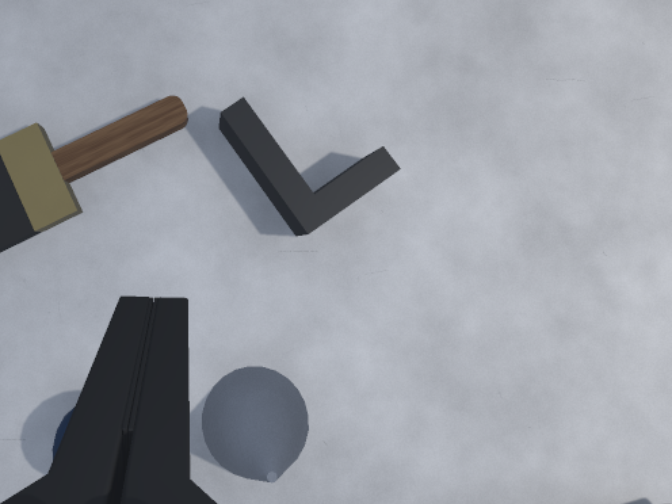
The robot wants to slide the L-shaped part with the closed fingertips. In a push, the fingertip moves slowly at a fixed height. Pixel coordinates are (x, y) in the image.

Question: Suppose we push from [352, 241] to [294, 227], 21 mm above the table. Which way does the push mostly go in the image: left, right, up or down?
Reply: left

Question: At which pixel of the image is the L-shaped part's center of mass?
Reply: [298, 175]

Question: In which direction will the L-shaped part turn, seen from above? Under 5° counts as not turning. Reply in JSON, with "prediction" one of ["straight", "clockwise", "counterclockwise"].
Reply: {"prediction": "clockwise"}
